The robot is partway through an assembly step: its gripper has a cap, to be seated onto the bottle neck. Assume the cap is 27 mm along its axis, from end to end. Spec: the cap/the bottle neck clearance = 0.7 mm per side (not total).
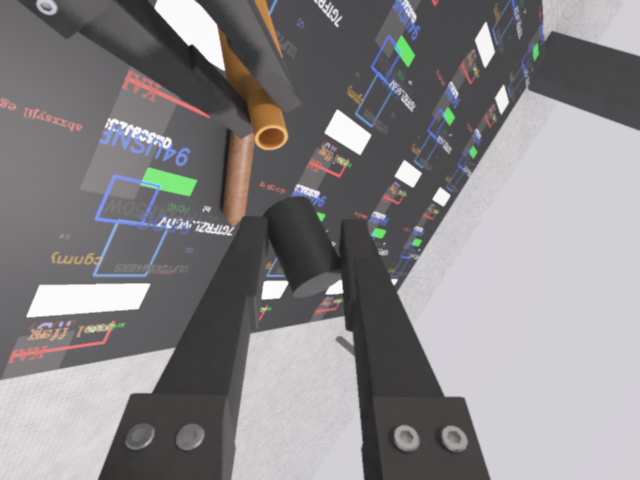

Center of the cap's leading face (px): [286, 211]
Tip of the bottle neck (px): [271, 138]
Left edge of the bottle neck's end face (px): [255, 141]
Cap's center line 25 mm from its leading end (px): [317, 278]
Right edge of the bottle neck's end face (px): [287, 134]
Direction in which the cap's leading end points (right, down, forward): [-0.40, -0.84, 0.36]
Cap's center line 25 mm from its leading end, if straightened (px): [302, 279]
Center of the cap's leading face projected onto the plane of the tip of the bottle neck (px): [271, 148]

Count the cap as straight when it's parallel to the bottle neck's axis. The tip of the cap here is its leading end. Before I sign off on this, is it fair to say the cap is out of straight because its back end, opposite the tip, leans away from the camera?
Yes

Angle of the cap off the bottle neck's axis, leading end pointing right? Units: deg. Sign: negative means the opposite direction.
-10.2

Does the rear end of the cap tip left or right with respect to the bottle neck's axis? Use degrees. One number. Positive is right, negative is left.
10.2

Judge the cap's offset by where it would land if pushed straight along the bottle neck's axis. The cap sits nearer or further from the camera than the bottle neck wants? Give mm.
Further, 4.8 mm.

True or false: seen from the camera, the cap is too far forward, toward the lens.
False
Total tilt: 13.1°
